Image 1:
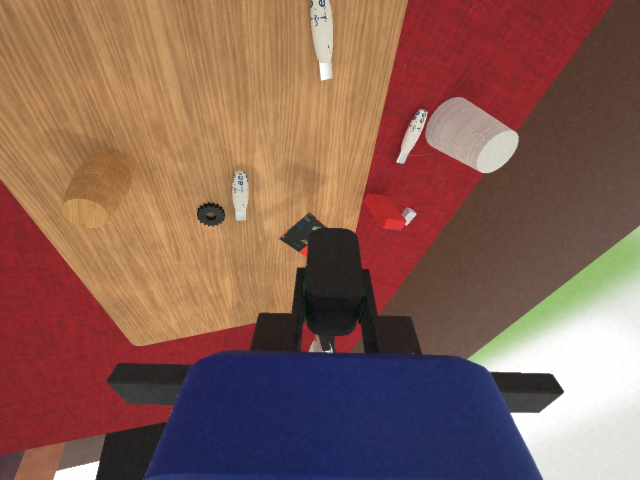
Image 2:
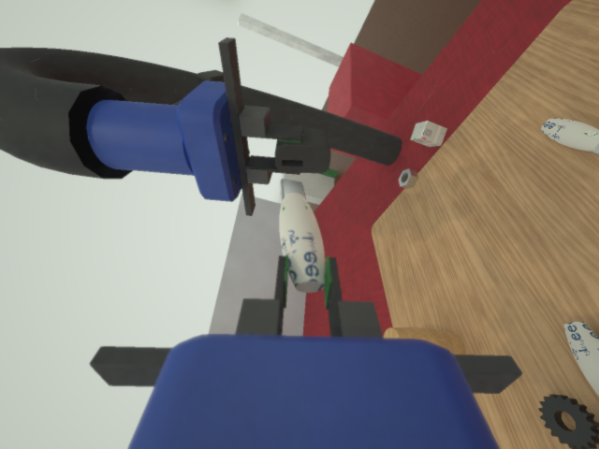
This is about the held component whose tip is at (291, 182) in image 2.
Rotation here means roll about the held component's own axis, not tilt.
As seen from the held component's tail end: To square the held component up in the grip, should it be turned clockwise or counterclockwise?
counterclockwise

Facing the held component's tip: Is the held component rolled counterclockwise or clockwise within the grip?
counterclockwise

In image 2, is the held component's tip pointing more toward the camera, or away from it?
away
